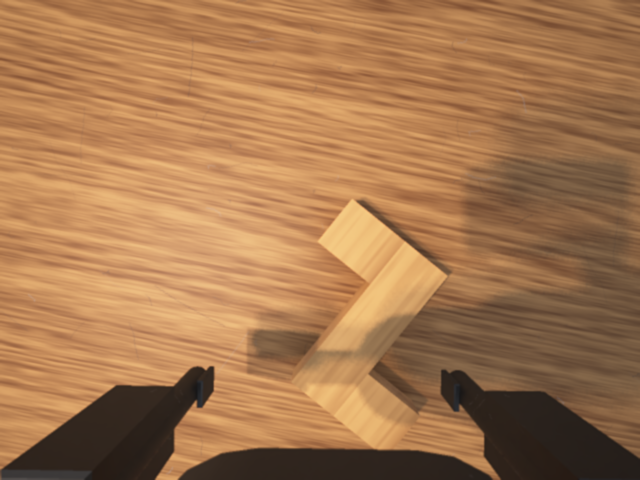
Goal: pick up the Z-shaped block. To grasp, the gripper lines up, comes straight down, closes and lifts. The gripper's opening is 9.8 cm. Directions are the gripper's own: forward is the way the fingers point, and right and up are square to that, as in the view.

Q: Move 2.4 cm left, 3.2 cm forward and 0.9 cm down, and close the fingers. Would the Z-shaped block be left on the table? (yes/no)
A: yes

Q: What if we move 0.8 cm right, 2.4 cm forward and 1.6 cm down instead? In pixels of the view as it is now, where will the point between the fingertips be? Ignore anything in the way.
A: (342, 389)
